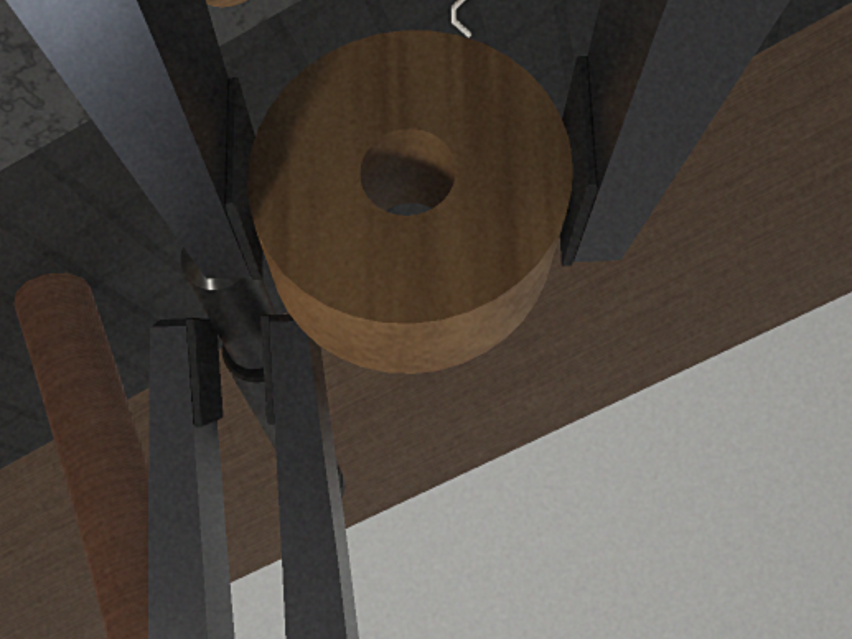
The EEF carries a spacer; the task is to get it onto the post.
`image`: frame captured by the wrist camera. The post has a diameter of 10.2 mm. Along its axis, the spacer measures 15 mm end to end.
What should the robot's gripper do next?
Move the spacer 26 mm left and 10 mm away from the camera. Then guide it straight on.
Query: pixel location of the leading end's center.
(409,241)
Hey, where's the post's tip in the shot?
(212,249)
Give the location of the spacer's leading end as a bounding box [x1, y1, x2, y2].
[271, 115, 551, 373]
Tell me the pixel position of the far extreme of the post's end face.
(208,229)
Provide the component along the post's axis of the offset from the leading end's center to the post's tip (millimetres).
6 mm
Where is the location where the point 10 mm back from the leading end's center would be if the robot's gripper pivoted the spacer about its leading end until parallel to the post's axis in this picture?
(408,197)
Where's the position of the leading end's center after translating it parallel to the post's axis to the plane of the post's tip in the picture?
(410,263)
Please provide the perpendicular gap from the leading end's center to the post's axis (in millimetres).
28 mm
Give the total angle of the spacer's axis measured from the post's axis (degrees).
0.0°
